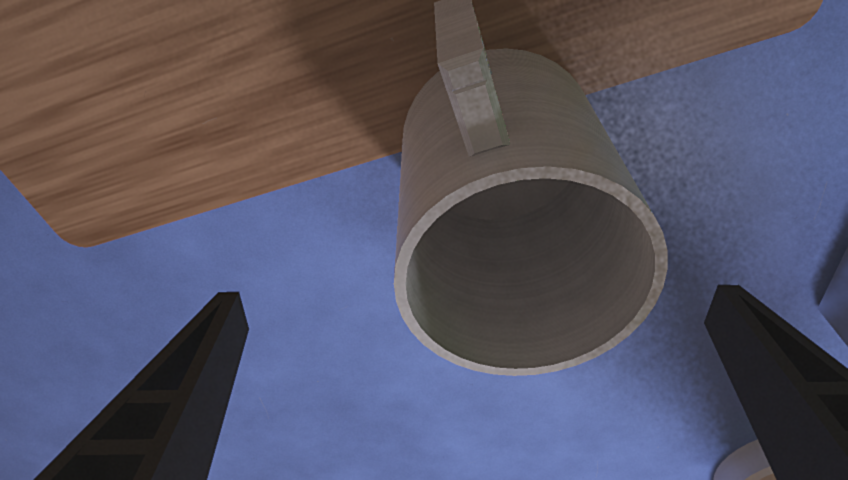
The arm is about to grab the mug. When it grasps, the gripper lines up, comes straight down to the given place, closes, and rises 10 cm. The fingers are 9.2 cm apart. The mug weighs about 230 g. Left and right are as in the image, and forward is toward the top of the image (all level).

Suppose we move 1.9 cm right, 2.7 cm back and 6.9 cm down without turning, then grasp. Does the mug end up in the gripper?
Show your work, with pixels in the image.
Open fingertips: (370, 225) and (658, 221)
Their height above the table: 7.0 cm
Way in: clear.
The fingers overlap it by 2.2 cm from their tips.
Width at the pads: 7.8 cm
Once gripped, the pads press on it head-on.
Weight: about 230 g
Center of mass: (503, 178), 0.7 cm horizontally from the middle of where it's gripped
The pads can hold that.
Answer: Yes.

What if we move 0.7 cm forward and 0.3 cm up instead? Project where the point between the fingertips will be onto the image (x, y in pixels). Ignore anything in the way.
(479, 293)

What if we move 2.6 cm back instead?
(470, 392)

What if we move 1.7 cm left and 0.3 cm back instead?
(391, 319)

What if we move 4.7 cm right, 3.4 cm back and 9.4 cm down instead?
(583, 197)
